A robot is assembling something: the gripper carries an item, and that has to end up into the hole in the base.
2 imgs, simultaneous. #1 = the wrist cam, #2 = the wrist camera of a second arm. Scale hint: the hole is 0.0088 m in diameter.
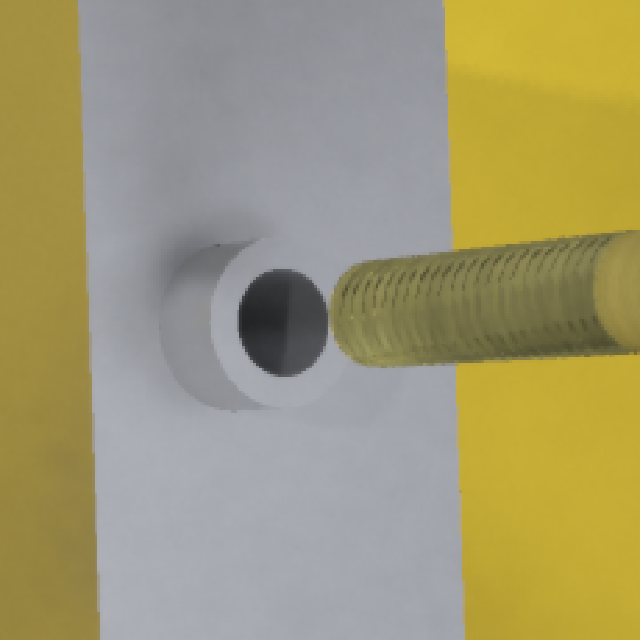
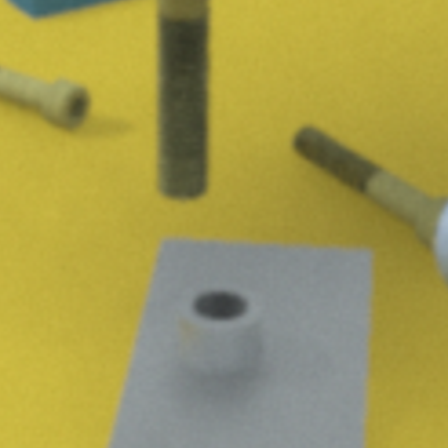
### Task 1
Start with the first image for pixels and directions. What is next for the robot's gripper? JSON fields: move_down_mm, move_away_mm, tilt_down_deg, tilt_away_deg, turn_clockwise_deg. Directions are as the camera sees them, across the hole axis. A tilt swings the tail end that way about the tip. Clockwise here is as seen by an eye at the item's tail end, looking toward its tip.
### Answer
{"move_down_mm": 0.0, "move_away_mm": 5.9, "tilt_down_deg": 0, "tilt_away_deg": 0, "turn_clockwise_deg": 0}
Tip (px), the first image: (370, 314)
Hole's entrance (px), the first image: (283, 322)
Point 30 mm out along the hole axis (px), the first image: (517, 302)
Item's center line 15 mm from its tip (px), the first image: (499, 303)
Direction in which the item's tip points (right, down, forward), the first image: [-0.51, 0.00, 0.86]
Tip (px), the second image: (182, 190)
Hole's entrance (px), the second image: (220, 305)
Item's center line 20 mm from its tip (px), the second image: (183, 69)
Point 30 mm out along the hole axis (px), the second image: (222, 133)
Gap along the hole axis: 20 mm
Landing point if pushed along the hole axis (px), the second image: (182, 304)
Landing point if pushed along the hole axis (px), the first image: (222, 327)

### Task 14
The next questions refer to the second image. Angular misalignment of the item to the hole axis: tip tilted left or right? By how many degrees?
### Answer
0°

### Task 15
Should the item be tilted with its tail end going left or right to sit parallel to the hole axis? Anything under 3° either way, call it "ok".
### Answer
ok
